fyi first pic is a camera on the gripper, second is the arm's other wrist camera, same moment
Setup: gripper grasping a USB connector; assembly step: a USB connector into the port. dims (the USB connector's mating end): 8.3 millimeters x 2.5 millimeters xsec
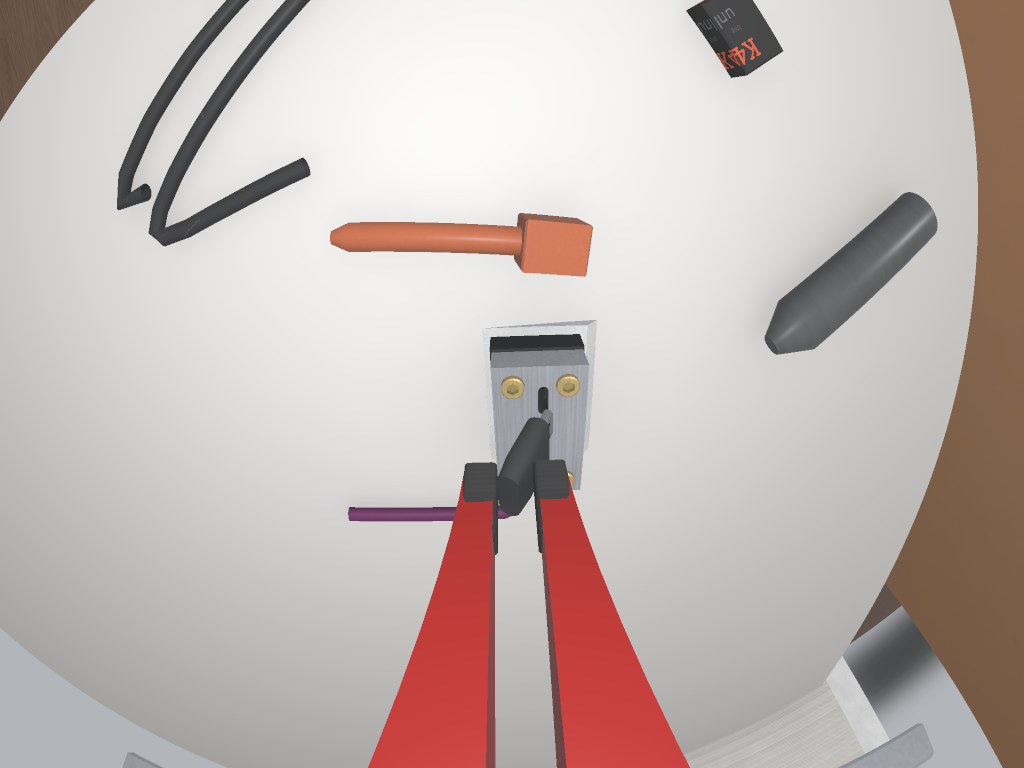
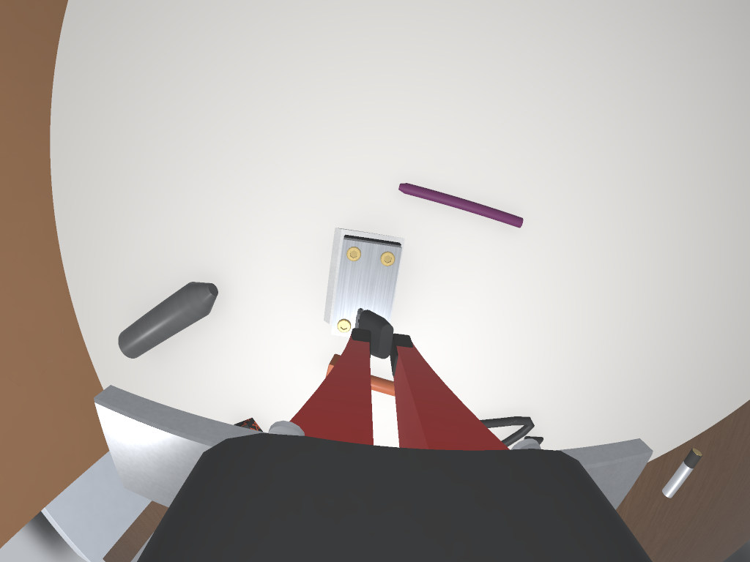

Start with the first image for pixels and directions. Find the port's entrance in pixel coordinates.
(543, 400)
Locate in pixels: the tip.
(548, 421)
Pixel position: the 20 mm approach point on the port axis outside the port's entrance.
(550, 445)
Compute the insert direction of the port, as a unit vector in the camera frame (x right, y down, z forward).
[-0.02, -0.49, 0.87]
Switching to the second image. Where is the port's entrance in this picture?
(359, 317)
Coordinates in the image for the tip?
(357, 323)
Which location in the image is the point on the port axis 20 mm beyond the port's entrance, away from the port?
(358, 333)
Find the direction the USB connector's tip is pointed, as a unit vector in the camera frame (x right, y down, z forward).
[-0.43, -0.14, 0.89]
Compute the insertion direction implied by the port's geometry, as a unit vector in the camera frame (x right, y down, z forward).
[-0.01, -0.22, 0.98]
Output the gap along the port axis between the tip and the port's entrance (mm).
9.4 mm
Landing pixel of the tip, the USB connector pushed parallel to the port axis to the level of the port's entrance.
(358, 316)
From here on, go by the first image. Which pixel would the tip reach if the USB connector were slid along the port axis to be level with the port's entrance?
(545, 401)
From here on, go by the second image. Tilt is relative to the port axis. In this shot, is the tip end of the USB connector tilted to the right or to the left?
It's tilted to the left.
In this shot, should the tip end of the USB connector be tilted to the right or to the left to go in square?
It should be tilted to the right.
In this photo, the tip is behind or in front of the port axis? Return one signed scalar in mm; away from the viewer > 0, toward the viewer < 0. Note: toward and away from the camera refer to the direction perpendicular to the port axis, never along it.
-0.5
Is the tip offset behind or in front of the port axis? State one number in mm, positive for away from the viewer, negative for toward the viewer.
-0.5
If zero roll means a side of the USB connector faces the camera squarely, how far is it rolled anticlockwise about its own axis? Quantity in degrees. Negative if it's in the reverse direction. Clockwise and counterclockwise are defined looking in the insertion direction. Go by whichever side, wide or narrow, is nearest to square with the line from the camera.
+30.3
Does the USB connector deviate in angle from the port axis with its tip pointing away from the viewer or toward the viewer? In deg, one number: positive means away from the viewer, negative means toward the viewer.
+6.5
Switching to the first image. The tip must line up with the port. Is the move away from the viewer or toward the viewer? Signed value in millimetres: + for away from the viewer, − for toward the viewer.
-0.5
